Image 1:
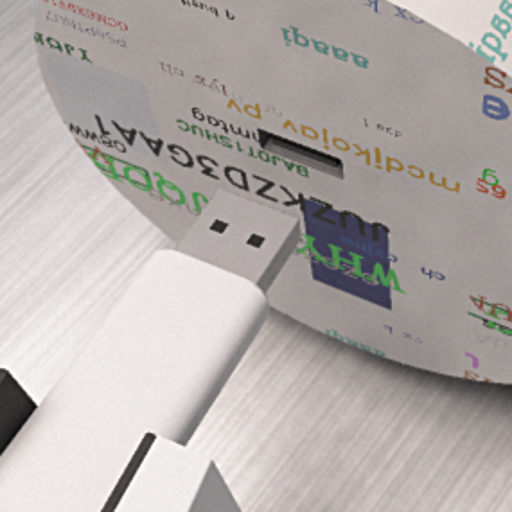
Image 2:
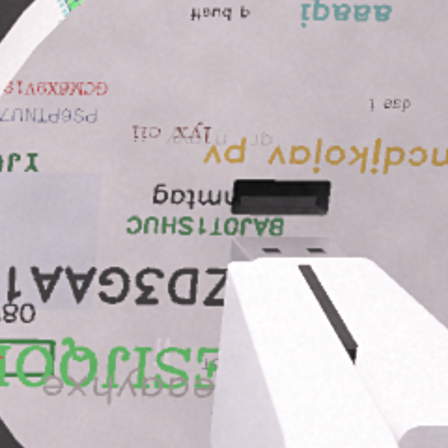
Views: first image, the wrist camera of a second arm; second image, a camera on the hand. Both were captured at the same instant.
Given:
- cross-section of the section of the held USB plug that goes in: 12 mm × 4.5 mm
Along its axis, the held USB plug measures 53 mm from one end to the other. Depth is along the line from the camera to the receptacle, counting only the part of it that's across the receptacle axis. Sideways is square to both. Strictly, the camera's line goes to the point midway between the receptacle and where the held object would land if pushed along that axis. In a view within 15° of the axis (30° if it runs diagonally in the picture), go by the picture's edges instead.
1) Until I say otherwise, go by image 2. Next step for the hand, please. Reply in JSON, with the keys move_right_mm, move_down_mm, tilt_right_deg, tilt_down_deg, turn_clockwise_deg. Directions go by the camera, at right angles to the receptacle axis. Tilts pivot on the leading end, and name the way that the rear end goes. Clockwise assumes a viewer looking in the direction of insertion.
{"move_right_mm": 2.1, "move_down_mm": -4.0, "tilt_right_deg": 0, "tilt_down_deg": 8, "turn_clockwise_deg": 1}
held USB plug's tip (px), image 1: (260, 212)
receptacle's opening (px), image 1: (300, 153)
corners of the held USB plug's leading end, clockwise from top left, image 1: (218, 186), (300, 217), (301, 239), (221, 208)
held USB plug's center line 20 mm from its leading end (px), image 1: (178, 330)
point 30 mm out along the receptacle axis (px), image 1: (183, 346)
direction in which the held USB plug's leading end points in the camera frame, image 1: [0.38, -0.66, 0.65]
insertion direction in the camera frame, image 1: [0.39, -0.74, 0.54]
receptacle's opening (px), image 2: (280, 197)
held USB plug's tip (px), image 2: (279, 253)
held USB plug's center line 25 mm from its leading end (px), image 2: (346, 328)
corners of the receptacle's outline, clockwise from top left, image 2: (233, 179), (331, 180), (327, 216), (230, 214)
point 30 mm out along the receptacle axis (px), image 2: (358, 309)
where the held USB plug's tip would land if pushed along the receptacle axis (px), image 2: (261, 226)
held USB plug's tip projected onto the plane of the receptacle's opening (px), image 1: (289, 165)
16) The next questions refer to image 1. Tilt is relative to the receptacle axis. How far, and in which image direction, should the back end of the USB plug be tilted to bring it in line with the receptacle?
2.8° to the right
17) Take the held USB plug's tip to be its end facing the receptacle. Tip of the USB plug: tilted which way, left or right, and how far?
2.8° to the right
